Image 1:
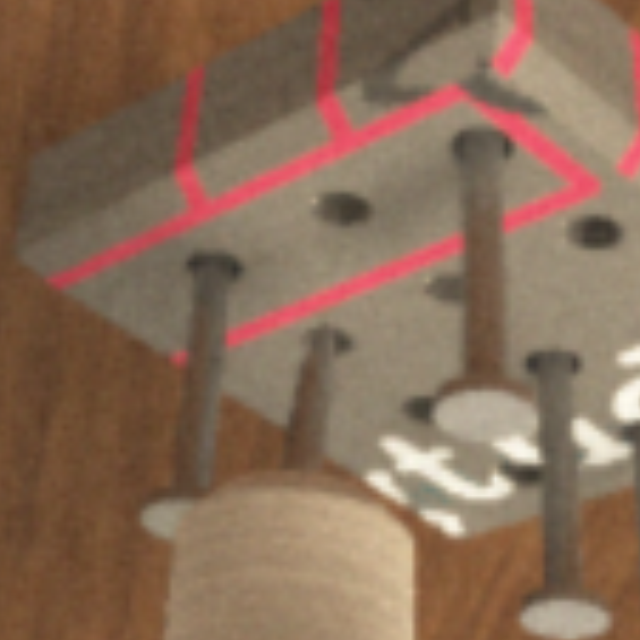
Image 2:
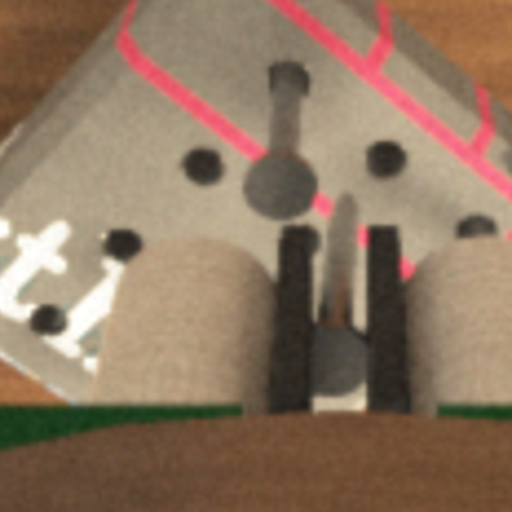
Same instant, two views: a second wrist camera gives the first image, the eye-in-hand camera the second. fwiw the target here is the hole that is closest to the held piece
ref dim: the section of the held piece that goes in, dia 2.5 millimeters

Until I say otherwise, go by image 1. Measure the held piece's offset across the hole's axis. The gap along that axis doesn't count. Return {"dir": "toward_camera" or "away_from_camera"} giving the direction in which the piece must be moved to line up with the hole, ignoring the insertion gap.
{"dir": "toward_camera"}
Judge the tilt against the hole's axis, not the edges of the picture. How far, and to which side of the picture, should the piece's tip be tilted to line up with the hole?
7° to the left
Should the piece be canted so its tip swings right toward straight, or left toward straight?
Left
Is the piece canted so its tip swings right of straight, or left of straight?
Right
